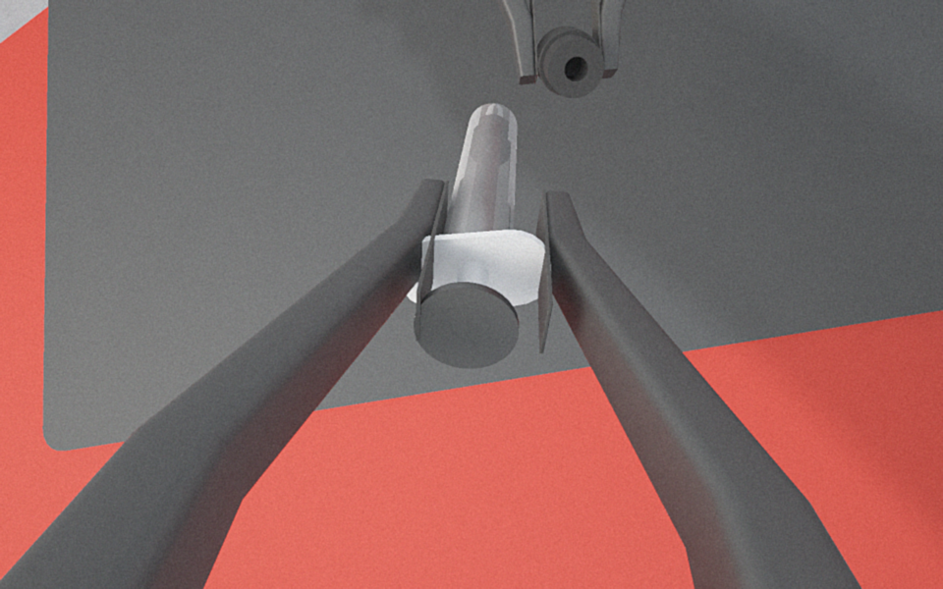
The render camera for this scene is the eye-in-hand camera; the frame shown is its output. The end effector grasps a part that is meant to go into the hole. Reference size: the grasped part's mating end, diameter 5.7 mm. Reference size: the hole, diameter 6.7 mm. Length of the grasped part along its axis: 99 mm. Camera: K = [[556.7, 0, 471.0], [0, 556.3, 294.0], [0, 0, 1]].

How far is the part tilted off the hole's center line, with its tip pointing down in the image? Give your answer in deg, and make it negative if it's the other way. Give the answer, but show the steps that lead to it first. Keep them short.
Tip at [495, 111]
50 mm back along its center line: [485, 186]
If it were straight, that would be at [504, 160]
The difference has a component of 26.8 px down in the image
At about 4.47 px/mm, that's 26.8 / 4.47 = 6.0 mm
Its rear end leans asin(6.0 / 50) = 7° that way, so its tip points up in the image
Final answer: -7
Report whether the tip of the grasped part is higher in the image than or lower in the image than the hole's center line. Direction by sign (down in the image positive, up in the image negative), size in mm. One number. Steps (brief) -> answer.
Tip at [495, 111], hole at [576, 69]
Gap along the axis ≈ 0.4 mm
Pushed straight in, it lands at [494, 111]
Its miss has a component of 42.4 px down in the image
Scale that way ≈ 3.64 px/mm
Offset = 42.4 / 3.64 = 11.6 mm
Final answer: 11.6
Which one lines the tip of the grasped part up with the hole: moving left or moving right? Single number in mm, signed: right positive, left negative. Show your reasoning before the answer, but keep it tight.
Tip at [495, 111], hole at [576, 69]
Gap along the axis ≈ 0.4 mm
Pushed straight in, it lands at [494, 111]
Its miss has a component of 78.8 px left
Scale that way ≈ 3.46 px/mm
Offset = 78.8 / 3.46 = 22.8 mm
Final answer: 22.8
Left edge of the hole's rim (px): [564, 69]
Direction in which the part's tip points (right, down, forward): [0.08, -0.59, 0.80]
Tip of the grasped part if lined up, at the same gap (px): [576, 69]
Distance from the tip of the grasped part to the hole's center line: 25.6 mm
